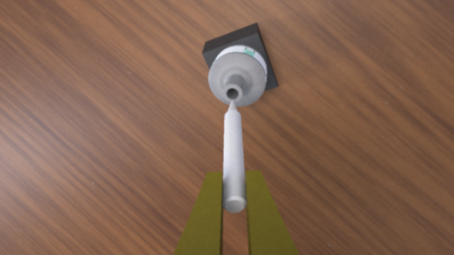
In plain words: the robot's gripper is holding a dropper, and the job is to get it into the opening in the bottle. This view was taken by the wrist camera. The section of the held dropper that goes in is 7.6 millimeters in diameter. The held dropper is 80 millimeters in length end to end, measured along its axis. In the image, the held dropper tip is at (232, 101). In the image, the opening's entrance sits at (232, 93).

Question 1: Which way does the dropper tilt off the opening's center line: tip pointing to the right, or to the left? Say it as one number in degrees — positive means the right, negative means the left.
-10
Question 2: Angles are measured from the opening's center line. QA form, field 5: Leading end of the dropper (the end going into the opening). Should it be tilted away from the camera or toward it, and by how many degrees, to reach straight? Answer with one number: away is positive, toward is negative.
2°
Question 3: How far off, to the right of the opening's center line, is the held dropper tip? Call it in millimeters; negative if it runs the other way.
+1.5
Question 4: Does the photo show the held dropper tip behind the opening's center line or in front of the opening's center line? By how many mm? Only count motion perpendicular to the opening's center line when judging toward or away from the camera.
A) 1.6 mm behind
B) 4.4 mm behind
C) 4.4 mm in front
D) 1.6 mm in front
B
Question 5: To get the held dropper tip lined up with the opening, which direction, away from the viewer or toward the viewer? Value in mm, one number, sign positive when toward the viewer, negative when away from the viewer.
+4.4
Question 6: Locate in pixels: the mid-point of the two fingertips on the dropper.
(234, 183)
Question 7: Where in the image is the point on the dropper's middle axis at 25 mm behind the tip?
(232, 124)
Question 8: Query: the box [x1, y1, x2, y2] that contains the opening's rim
[226, 88, 238, 99]
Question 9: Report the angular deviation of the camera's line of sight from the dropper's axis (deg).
32
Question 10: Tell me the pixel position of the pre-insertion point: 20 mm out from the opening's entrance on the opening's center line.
(227, 108)
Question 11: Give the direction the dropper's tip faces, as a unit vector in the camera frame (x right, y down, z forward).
[-0.05, -0.47, 0.88]
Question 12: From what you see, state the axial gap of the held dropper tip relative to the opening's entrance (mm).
2.1
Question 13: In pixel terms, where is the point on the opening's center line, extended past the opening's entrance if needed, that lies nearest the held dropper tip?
(232, 95)
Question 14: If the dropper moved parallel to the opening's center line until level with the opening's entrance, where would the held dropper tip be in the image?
(232, 100)
